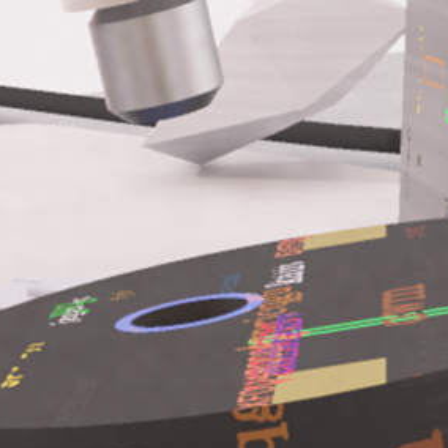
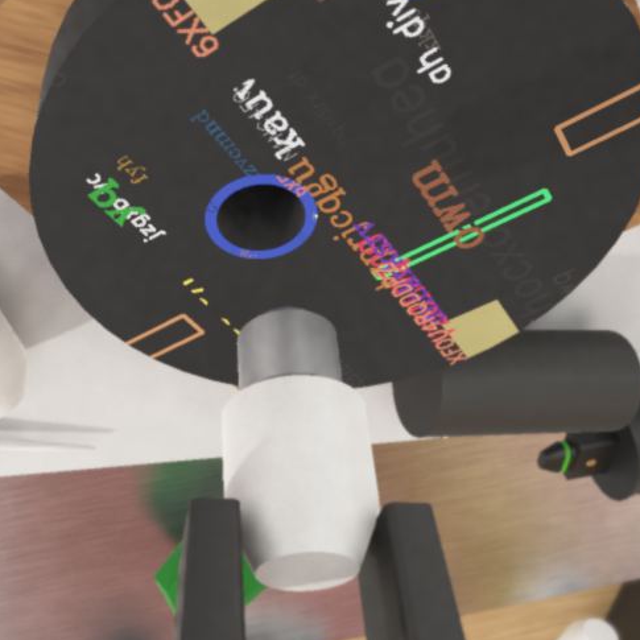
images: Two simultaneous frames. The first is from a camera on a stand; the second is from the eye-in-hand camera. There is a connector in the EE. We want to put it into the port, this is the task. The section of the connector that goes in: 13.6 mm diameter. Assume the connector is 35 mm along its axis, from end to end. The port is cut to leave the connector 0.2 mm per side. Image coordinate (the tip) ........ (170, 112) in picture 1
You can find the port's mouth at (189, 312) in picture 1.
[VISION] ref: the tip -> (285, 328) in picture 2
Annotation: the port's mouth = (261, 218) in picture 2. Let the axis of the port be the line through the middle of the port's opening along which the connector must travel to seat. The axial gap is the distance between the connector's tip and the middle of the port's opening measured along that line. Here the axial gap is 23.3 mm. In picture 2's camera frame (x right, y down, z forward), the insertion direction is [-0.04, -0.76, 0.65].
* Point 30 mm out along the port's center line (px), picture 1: (143, 56)
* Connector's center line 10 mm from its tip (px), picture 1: (150, 26)
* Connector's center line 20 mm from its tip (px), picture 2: (297, 456)
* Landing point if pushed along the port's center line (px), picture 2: (273, 214)
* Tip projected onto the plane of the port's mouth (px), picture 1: (205, 310)

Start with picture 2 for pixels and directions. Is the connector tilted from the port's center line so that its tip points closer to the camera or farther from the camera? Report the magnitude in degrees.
4° closer

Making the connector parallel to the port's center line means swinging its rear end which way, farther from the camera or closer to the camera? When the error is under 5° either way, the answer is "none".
none

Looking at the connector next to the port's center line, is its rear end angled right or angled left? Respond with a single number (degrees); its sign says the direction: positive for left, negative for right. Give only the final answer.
+1

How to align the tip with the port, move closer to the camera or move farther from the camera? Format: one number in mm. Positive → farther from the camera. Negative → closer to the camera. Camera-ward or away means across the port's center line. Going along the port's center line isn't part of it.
+0.5

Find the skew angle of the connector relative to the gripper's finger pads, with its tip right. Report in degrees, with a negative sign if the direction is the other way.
0

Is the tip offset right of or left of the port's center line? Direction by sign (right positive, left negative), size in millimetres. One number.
+2.0

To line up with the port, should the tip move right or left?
Left
